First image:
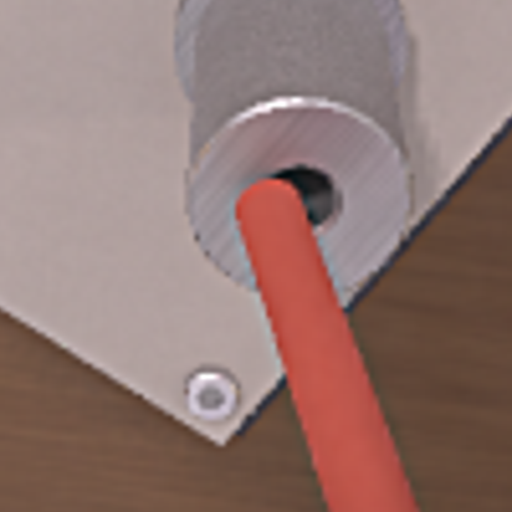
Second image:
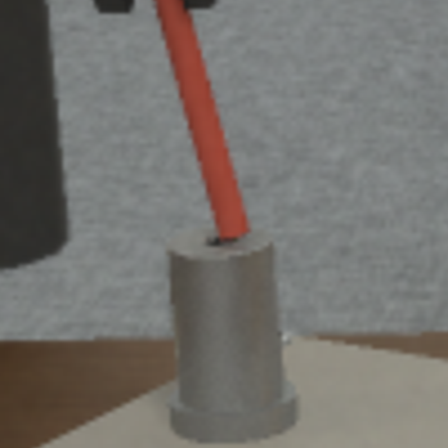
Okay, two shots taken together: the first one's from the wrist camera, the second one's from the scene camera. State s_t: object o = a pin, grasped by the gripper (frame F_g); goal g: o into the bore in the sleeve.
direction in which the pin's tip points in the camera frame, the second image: [0.25, 0.93, 0.26]
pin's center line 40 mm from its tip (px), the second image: [174, 16]
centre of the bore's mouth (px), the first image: [300, 202]
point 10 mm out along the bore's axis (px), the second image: [215, 185]
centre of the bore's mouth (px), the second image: [219, 239]

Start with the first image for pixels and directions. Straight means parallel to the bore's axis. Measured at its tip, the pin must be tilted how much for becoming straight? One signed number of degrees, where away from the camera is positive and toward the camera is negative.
+5.1°

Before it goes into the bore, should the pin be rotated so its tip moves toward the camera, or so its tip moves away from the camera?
It should be rotated so its tip moves away from the camera.
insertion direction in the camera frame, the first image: [-0.01, -0.31, 0.95]
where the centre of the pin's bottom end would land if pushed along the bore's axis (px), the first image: [267, 201]
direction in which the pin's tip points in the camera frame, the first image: [-0.20, -0.38, 0.91]
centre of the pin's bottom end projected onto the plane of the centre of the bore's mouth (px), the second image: [235, 238]
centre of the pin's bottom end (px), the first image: [267, 205]
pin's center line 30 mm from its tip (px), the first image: [355, 457]
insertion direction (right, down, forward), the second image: [0.06, 0.94, 0.34]

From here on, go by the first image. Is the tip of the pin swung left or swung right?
It's swung left.

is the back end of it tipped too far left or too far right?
right
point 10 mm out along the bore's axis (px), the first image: [304, 268]
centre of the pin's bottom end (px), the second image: [235, 235]
